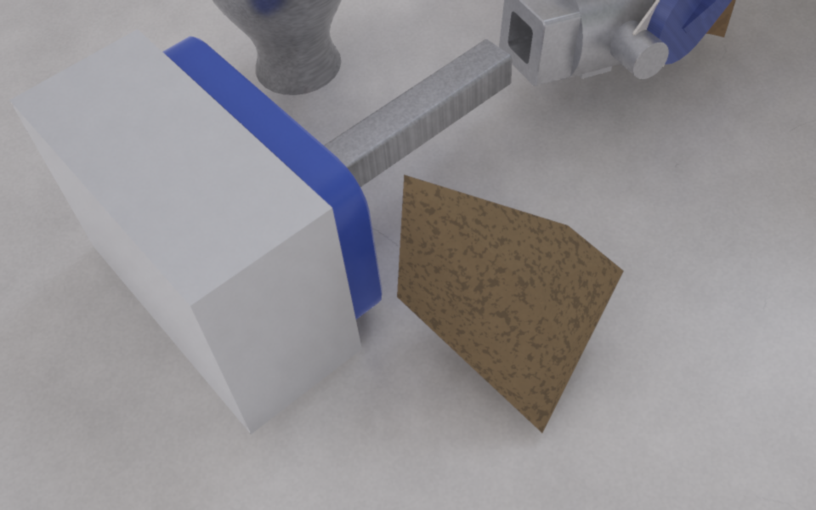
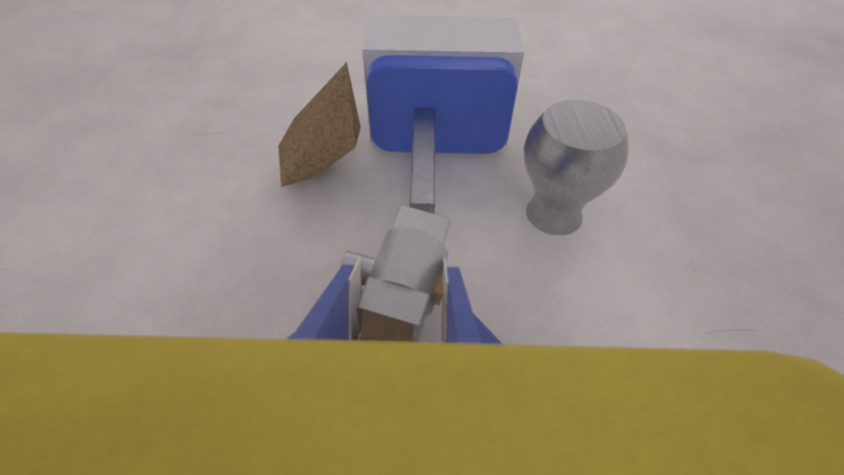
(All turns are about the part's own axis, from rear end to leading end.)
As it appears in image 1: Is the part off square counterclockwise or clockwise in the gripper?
counterclockwise
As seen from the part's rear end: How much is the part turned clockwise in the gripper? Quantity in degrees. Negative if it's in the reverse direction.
3
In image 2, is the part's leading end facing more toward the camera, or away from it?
away
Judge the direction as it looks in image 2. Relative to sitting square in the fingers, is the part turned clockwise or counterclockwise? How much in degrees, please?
3° clockwise
